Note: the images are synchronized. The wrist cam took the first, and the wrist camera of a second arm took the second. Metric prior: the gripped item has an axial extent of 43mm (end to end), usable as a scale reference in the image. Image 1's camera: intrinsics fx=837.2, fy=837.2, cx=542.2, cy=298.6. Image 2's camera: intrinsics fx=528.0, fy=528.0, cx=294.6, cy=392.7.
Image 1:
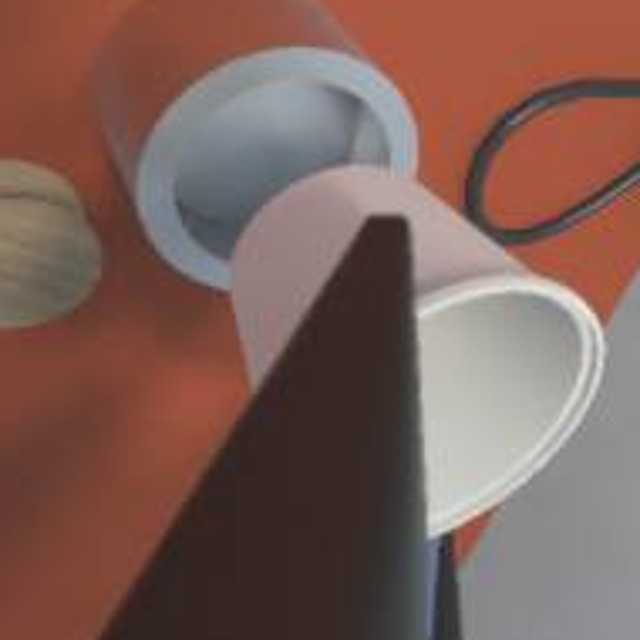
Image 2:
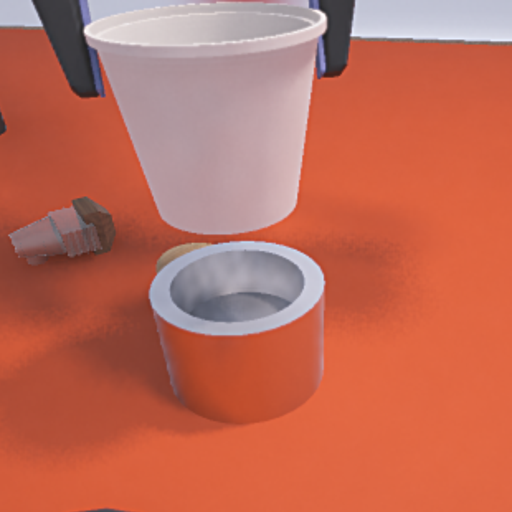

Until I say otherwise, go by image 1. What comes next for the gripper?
It's lined up and straight, so slide it straight in.
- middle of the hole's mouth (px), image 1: [289, 180]
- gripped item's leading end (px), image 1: [340, 259]
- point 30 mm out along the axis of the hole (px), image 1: [349, 273]
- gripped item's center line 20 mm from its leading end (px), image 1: [387, 332]
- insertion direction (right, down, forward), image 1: [-0.52, -0.62, 0.59]
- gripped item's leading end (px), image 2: [228, 202]
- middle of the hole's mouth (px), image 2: [237, 282]
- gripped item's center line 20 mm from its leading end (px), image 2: [219, 126]
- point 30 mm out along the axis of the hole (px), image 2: [226, 189]
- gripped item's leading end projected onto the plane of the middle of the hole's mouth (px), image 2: [237, 282]
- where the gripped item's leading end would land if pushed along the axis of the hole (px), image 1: [289, 180]
